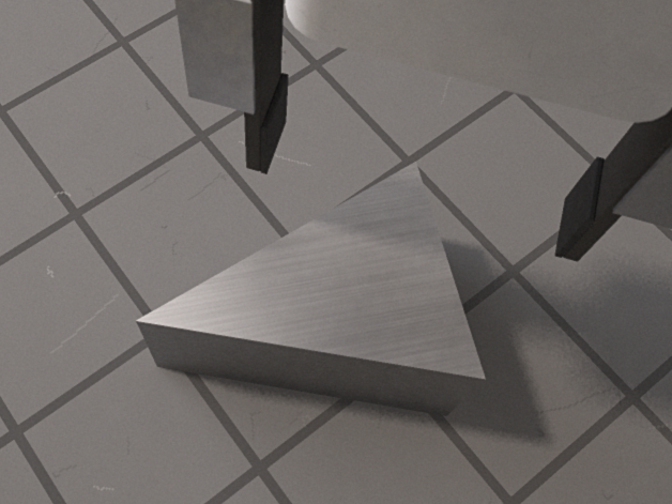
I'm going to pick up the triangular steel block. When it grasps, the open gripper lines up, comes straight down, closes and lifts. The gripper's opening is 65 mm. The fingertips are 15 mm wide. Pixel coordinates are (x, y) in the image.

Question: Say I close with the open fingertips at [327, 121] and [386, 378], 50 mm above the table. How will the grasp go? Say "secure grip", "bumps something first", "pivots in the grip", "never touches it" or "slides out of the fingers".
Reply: never touches it
